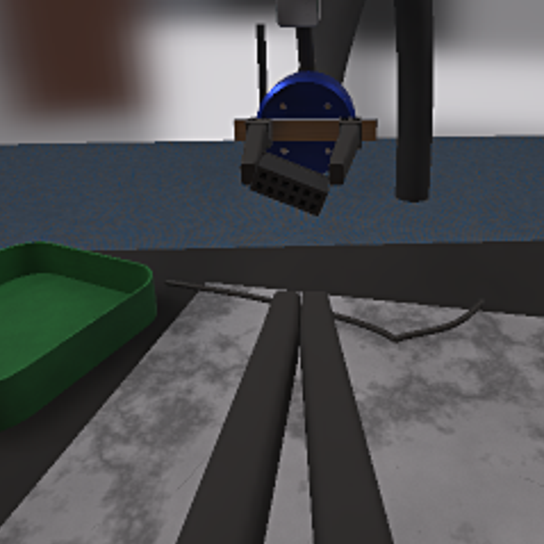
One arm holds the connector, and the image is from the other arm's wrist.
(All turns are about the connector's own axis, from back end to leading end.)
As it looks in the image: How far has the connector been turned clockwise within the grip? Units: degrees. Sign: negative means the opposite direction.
+23
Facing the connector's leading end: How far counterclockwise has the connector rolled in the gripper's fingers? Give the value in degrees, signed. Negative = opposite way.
-23
